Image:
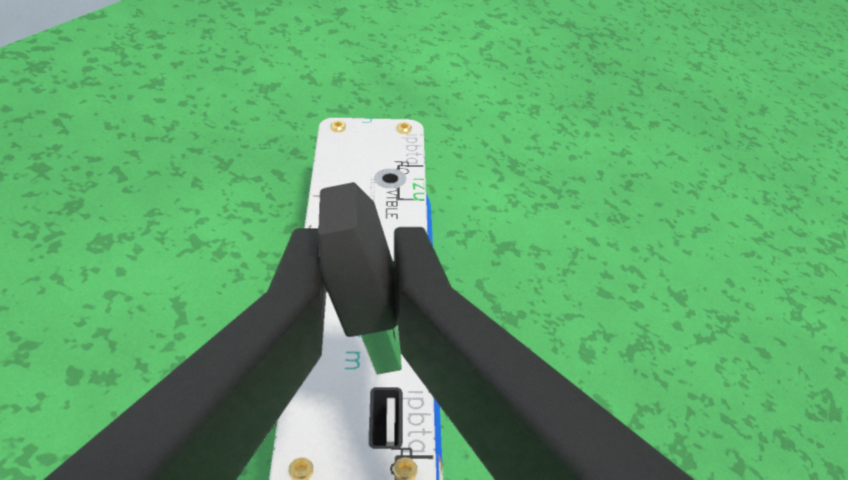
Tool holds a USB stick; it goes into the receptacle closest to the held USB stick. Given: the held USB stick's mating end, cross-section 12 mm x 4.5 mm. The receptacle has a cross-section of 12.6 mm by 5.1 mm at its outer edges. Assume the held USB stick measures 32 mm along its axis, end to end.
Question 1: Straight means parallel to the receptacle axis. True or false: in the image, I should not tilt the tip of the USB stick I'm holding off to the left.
False
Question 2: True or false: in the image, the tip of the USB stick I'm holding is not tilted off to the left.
True
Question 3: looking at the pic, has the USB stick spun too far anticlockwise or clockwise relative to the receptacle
anticlockwise
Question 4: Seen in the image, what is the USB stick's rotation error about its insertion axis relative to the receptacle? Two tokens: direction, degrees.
anticlockwise 3
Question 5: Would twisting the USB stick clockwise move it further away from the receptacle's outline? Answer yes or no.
No
